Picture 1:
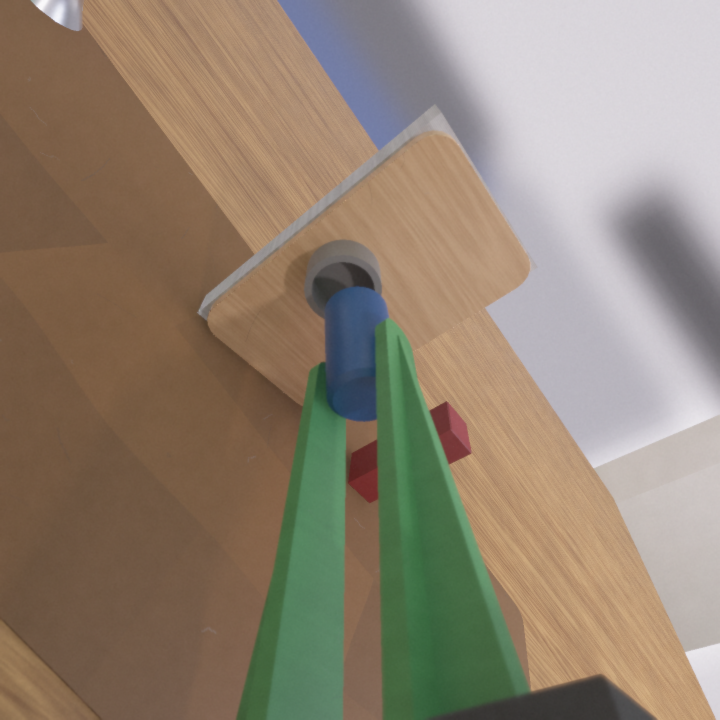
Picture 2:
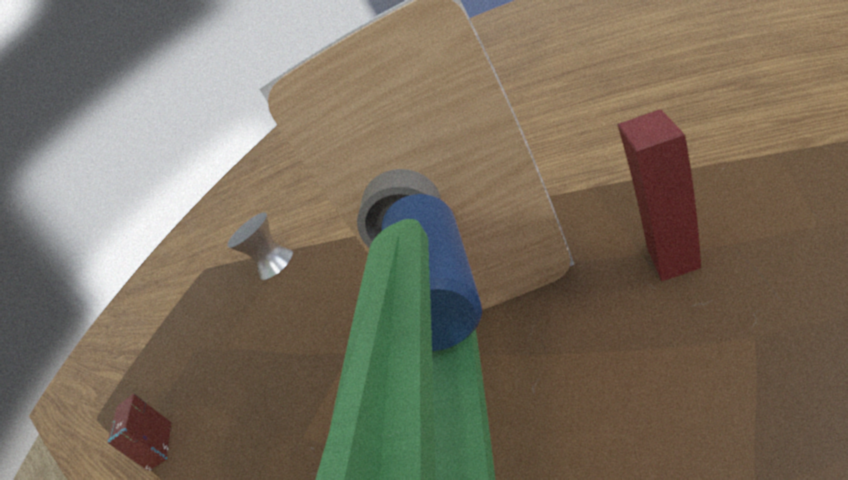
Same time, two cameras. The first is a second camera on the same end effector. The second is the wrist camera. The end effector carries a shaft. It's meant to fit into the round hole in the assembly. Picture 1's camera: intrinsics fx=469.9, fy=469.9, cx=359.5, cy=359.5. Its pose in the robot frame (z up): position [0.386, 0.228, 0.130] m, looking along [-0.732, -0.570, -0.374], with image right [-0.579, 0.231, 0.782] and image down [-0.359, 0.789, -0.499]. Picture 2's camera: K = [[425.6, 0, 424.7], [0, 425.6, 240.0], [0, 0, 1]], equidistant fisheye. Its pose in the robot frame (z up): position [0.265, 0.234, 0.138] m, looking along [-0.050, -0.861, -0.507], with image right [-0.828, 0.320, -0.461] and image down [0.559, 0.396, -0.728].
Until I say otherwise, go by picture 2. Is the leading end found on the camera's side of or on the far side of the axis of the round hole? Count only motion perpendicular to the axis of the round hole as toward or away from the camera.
camera's side
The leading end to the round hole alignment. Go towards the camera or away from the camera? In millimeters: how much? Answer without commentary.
away, 4.1 mm
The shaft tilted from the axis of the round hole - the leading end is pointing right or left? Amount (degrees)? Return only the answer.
left, 4°
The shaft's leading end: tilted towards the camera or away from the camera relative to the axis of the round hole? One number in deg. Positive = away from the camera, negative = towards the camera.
3
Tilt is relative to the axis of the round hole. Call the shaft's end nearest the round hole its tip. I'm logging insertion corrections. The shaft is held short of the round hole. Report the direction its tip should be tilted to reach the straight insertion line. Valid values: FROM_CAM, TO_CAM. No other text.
TO_CAM
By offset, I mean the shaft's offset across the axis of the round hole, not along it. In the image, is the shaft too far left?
No
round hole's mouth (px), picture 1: (343, 291)
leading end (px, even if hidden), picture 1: (355, 310)
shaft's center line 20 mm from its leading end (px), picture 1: (359, 342)
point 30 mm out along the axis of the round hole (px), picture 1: (342, 333)
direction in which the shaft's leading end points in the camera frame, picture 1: [-0.07, -0.67, 0.74]
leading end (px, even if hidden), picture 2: (418, 224)
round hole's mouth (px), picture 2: (400, 225)
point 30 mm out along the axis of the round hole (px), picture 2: (396, 278)
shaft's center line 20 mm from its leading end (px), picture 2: (423, 257)
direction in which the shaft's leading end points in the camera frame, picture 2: [-0.09, -0.53, 0.84]
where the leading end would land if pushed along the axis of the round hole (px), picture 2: (418, 216)
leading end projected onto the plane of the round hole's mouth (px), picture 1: (355, 303)
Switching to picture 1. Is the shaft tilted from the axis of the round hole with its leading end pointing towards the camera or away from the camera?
towards
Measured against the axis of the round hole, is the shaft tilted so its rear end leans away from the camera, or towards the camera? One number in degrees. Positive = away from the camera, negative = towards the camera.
4
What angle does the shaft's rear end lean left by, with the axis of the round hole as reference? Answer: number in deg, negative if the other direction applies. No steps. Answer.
-3
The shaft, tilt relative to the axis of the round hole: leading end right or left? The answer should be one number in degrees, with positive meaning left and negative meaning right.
3
